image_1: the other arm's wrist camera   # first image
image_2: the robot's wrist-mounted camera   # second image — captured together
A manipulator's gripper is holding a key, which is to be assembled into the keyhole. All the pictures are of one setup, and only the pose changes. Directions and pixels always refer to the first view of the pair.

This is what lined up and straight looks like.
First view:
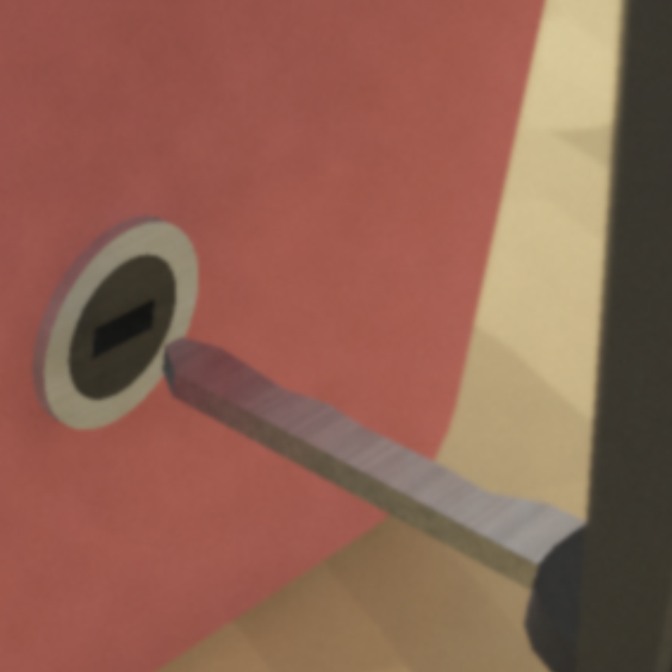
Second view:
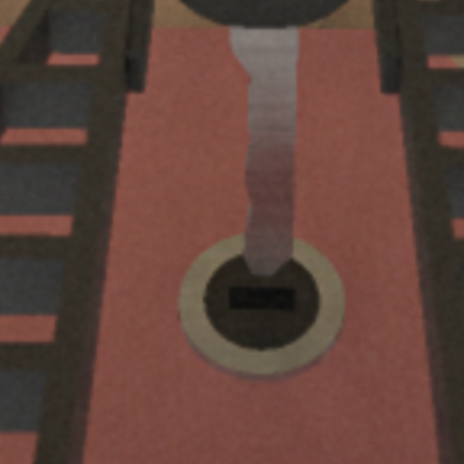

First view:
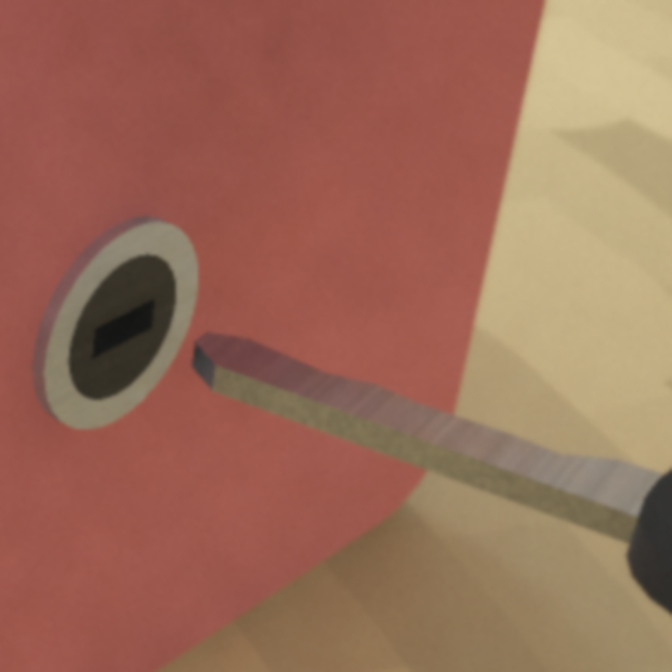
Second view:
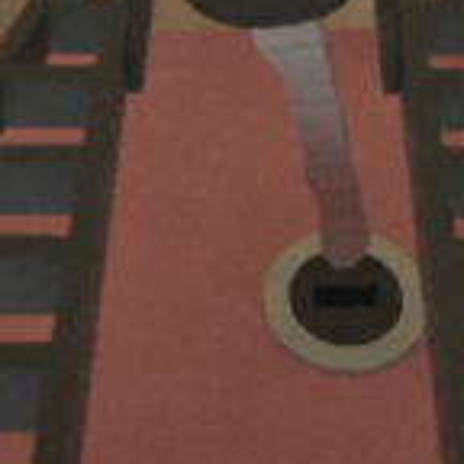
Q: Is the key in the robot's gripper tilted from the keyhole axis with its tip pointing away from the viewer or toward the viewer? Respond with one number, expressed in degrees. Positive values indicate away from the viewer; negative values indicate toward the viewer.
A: -9
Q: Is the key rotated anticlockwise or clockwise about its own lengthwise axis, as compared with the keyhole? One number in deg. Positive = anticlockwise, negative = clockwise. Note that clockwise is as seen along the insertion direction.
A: -3
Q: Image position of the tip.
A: (199, 349)

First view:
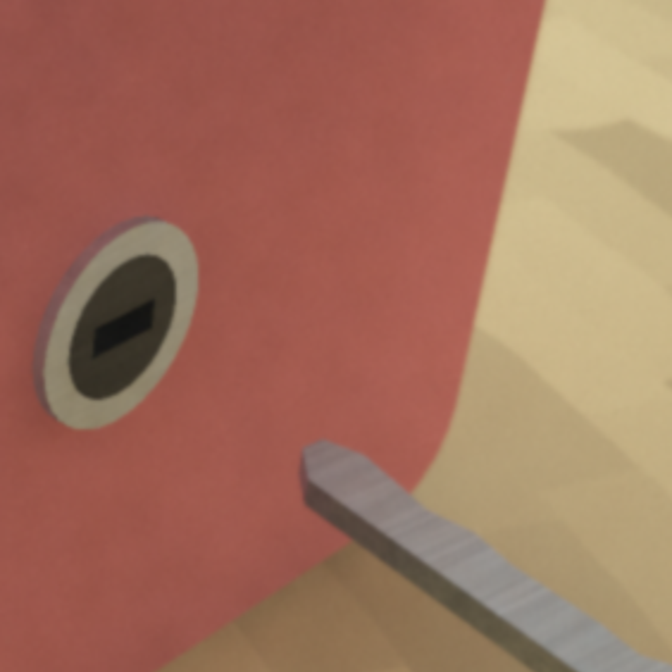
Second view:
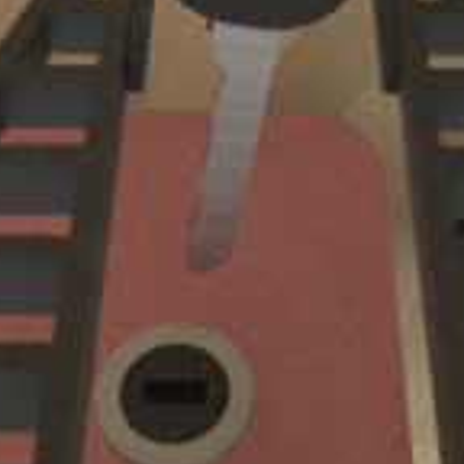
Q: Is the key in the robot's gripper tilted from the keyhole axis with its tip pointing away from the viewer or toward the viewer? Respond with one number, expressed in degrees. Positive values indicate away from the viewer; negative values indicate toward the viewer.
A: +7
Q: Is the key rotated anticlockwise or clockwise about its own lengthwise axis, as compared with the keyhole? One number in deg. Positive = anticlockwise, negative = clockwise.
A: 0
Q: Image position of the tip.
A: (310, 456)

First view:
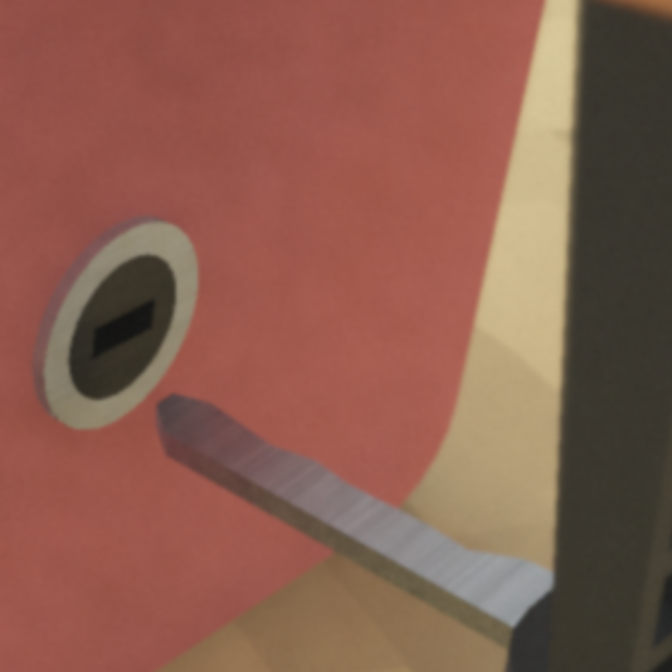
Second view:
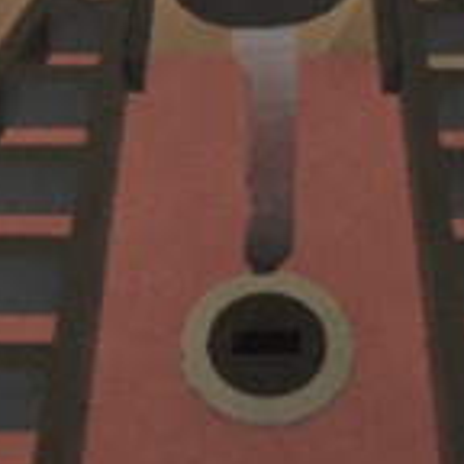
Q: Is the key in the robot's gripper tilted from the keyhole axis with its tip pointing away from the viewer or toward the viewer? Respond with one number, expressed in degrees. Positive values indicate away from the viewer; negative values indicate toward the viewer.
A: 0
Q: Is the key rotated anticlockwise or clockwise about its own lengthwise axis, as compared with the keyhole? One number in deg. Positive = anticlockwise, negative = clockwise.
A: +6
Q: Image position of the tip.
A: (164, 409)

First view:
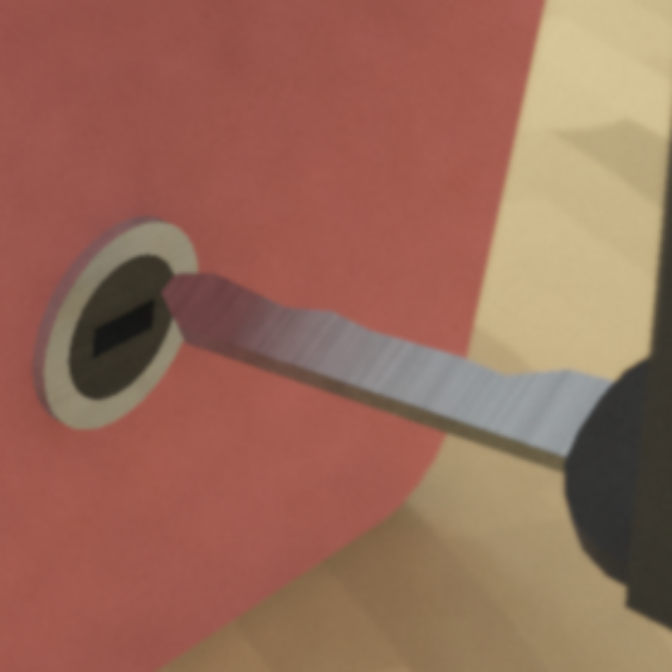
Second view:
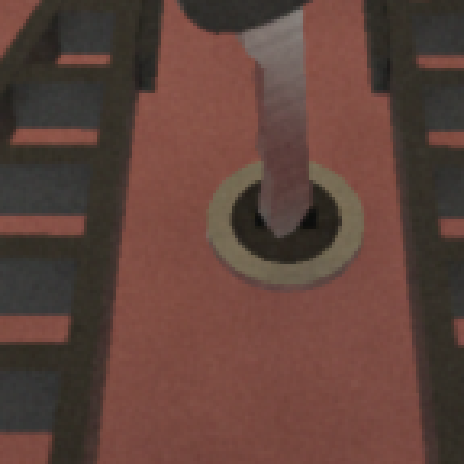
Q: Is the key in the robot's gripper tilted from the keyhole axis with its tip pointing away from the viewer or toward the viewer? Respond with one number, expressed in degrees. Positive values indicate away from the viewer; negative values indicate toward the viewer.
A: +2
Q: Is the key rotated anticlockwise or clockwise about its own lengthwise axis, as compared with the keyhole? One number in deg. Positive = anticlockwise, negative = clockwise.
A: +28
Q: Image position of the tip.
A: (172, 292)
